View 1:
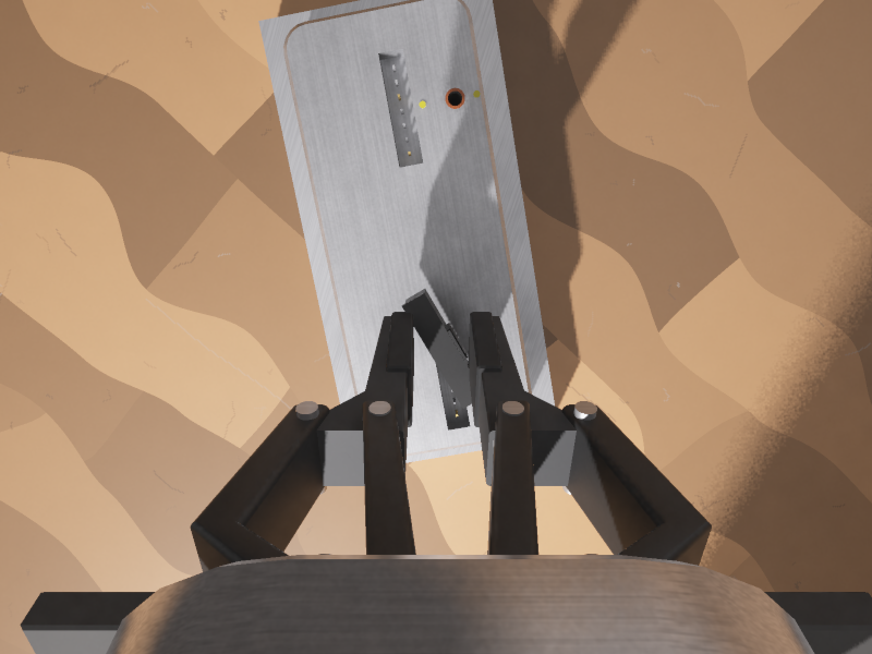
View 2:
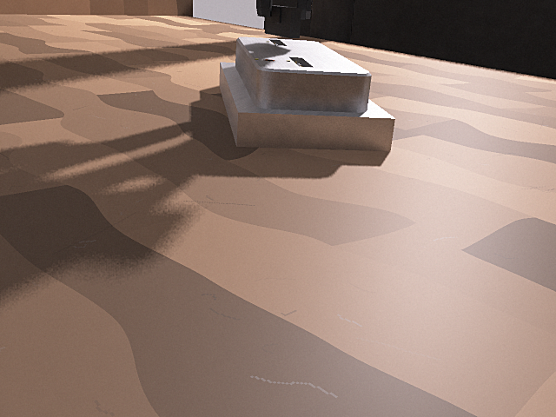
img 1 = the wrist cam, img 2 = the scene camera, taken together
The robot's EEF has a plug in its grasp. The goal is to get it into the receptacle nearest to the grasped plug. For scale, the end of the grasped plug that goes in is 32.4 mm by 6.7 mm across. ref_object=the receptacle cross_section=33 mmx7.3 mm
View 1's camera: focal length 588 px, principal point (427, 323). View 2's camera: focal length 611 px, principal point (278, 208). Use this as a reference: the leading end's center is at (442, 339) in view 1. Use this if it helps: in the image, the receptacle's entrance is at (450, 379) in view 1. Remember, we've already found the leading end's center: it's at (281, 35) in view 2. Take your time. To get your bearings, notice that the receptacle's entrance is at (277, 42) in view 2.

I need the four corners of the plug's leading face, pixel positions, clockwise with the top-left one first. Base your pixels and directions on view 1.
(406, 299), (425, 288), (478, 377), (459, 388)
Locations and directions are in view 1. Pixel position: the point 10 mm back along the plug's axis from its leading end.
(443, 346)
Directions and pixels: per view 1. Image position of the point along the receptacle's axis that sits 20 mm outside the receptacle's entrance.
(451, 397)
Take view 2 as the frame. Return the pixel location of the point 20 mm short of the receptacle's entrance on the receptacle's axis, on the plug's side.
(279, 9)
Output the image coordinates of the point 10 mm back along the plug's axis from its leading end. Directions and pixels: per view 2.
(282, 18)
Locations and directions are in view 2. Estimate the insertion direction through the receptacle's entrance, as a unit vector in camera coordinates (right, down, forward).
[-0.07, 0.93, 0.36]
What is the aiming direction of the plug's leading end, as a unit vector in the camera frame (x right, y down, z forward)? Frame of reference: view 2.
[-0.05, 0.94, 0.34]
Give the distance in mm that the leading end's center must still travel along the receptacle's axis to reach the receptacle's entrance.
5.6 mm
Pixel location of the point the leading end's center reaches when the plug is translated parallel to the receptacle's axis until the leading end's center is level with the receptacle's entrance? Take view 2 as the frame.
(280, 45)
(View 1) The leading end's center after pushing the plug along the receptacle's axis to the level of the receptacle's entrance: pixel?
(442, 335)
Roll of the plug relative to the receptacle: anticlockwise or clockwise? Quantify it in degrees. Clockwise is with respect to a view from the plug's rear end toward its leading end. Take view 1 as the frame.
20° anticlockwise
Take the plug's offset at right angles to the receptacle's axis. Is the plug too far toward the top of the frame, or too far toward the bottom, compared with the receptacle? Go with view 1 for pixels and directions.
Too far toward the top
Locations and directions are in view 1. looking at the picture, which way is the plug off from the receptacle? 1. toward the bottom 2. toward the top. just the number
2
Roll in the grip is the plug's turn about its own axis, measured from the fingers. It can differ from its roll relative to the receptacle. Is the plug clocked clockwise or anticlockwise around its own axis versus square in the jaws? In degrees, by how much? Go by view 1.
30° anticlockwise
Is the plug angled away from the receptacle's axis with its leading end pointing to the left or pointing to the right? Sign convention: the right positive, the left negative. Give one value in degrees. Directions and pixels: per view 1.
-1
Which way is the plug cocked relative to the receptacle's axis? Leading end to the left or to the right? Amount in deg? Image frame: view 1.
1° left
